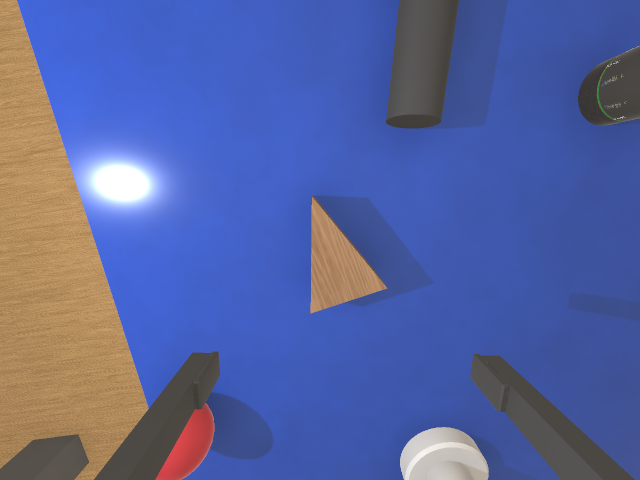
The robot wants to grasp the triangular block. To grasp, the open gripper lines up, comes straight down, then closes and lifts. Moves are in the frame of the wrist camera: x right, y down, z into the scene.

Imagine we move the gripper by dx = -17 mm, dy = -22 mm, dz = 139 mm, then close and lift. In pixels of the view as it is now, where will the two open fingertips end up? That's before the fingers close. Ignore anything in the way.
(261, 262) and (359, 264)

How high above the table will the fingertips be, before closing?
18 mm

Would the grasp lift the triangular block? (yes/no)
no

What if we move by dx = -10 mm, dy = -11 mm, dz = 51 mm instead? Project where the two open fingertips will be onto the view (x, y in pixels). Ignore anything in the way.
(238, 297) and (398, 299)

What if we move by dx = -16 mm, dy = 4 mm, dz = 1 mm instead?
(175, 372) and (424, 374)

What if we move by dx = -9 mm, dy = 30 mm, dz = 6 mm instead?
(202, 436) and (437, 438)

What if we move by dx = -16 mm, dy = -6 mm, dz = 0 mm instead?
(172, 346) and (423, 348)

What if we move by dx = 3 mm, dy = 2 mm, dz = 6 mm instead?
(234, 360) and (470, 362)

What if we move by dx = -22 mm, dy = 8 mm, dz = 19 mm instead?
(185, 361) and (393, 362)

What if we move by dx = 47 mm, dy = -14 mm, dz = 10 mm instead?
(351, 314) and (575, 316)

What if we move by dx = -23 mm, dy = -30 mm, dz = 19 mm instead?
(182, 268) and (389, 271)
